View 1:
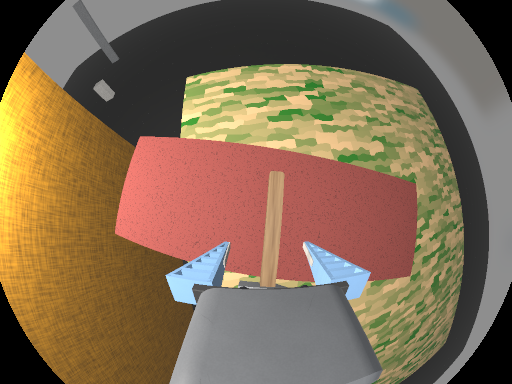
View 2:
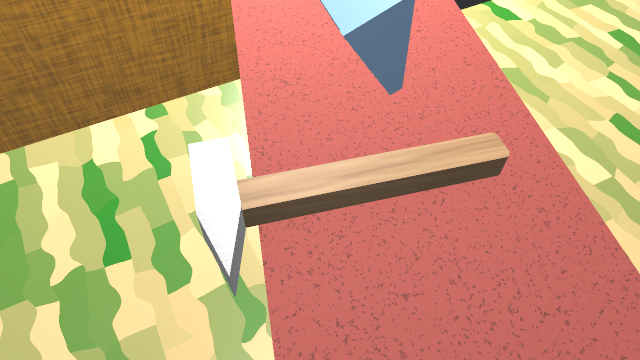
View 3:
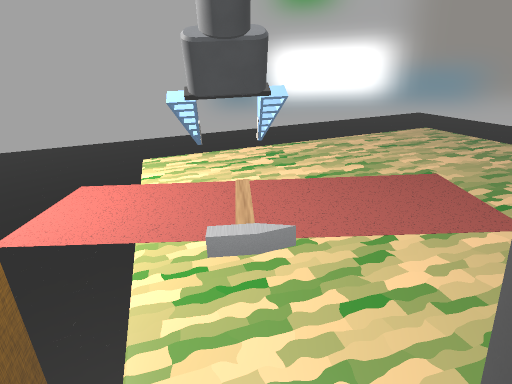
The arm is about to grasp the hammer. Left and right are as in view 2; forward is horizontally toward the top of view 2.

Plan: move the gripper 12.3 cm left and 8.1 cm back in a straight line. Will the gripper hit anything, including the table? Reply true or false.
false
